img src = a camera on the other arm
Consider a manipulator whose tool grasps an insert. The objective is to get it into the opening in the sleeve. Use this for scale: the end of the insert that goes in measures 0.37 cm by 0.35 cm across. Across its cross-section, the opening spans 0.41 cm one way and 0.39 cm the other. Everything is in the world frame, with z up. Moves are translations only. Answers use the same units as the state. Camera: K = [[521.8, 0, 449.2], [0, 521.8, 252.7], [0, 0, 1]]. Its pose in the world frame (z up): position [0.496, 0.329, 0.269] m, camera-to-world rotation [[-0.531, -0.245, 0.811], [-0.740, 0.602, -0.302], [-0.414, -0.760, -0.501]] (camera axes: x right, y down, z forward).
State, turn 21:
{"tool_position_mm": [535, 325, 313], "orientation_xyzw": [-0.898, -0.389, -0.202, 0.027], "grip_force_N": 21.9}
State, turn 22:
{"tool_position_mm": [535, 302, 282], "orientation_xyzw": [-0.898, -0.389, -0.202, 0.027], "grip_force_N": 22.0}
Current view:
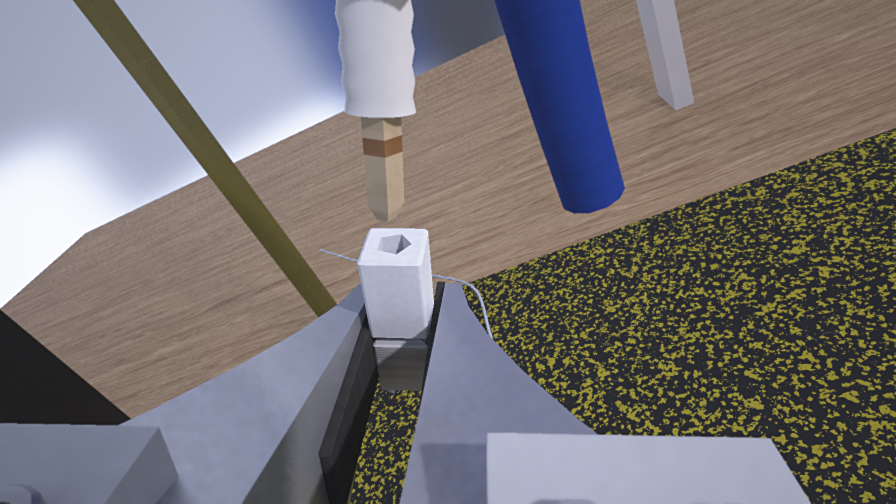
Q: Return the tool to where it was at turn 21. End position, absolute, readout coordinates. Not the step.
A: [535, 325, 313]
